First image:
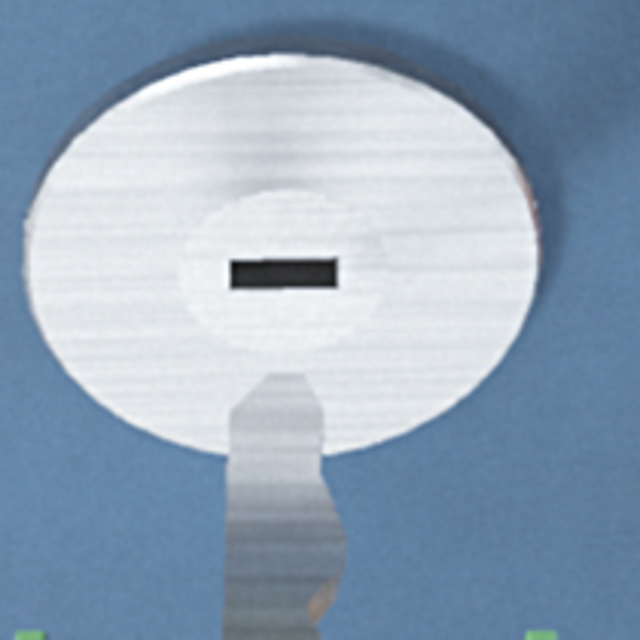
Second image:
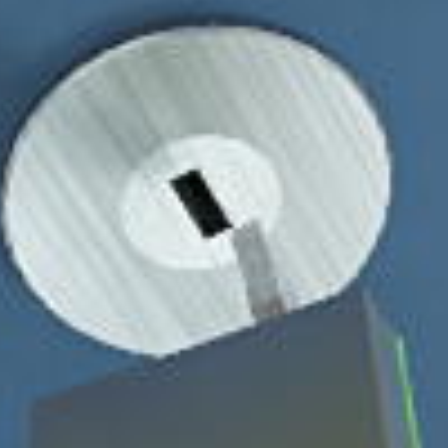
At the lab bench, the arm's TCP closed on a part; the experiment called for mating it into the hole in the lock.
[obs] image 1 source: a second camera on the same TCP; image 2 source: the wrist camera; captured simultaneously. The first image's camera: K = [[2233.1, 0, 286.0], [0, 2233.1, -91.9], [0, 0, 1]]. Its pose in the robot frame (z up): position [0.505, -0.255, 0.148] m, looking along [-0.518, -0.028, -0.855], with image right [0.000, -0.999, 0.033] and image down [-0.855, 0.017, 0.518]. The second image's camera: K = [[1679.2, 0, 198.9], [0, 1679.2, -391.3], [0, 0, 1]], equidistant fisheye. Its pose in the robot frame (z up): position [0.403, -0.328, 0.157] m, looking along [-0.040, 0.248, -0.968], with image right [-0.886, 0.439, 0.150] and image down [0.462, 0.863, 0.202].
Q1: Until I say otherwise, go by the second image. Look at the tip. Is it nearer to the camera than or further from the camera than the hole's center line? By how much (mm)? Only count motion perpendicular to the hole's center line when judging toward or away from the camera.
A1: nearer, 0.5 mm
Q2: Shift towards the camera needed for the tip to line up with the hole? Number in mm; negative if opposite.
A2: -0.5
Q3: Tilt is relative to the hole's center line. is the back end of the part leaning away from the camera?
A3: yes
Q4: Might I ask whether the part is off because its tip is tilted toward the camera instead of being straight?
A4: Yes
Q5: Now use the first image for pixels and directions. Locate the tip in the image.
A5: [286, 387]
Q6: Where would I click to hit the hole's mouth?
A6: [283, 273]
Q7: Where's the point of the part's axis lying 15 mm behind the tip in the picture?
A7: [286, 593]
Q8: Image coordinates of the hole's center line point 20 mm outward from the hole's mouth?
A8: [296, 531]
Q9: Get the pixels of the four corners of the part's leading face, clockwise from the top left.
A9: [269, 372], [303, 372], [303, 402], [269, 402]
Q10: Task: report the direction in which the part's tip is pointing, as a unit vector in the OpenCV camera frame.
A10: [0.00, -0.52, 0.86]
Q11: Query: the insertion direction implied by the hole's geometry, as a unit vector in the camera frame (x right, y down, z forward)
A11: [-0.03, -0.52, 0.85]
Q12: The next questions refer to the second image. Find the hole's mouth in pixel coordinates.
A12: [201, 204]
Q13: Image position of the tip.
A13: [249, 232]
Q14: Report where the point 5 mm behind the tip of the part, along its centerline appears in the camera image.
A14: [263, 271]
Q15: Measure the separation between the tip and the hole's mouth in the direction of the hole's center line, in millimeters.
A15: 6.5 mm
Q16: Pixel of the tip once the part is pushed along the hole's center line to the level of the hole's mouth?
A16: [235, 188]
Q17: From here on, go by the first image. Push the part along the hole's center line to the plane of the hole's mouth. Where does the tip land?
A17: [282, 311]
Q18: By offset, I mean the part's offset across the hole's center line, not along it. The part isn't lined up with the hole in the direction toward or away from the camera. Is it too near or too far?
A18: Too far
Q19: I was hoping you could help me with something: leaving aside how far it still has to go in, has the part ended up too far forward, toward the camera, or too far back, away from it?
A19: back
